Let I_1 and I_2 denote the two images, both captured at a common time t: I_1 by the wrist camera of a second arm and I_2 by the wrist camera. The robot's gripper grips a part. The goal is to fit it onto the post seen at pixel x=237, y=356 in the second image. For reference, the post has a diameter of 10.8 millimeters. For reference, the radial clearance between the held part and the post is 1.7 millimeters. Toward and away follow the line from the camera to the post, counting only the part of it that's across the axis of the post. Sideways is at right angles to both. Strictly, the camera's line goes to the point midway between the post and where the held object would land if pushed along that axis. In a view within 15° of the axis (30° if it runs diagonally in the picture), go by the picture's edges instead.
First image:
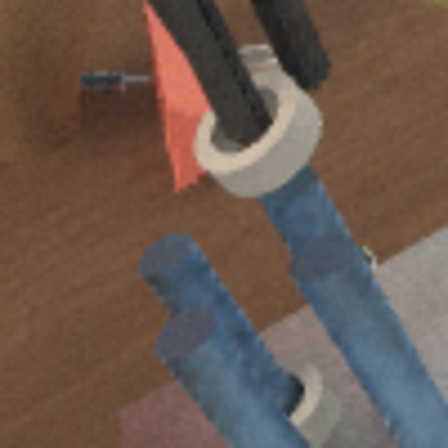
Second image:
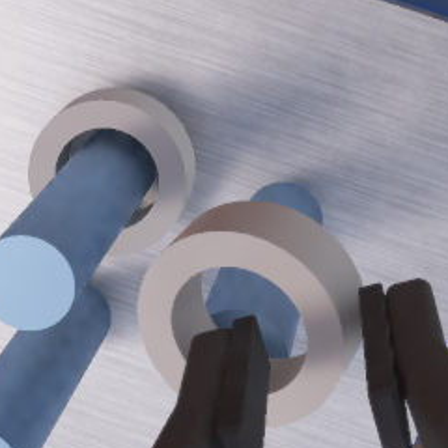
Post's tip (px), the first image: [285, 184]
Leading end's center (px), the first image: [270, 146]
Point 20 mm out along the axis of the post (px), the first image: [231, 91]
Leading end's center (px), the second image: [266, 297]
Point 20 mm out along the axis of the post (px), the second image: [209, 440]
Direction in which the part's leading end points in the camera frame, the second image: [0.39, -0.44, 0.81]
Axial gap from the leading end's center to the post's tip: 3 mm
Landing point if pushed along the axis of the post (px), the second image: [269, 286]
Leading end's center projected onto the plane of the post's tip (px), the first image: [278, 160]

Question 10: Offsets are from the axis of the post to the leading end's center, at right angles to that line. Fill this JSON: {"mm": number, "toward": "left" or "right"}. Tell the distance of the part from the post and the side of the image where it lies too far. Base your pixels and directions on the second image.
{"mm": 1, "toward": "right"}

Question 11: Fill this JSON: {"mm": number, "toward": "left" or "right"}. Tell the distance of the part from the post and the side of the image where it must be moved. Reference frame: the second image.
{"mm": 1, "toward": "left"}

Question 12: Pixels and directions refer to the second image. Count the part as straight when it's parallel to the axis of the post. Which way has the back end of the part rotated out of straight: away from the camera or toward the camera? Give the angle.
Away from the camera, 10°

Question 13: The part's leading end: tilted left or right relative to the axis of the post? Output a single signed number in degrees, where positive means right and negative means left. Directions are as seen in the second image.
11

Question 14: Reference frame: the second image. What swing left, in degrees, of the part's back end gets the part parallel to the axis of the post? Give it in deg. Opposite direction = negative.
-11

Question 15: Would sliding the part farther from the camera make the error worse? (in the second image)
No

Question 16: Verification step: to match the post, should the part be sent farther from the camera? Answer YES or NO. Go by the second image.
YES

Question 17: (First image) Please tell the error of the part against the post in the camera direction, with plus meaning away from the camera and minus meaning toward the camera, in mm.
+9 mm

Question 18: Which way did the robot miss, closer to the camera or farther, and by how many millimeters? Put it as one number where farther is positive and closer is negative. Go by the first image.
+9 mm
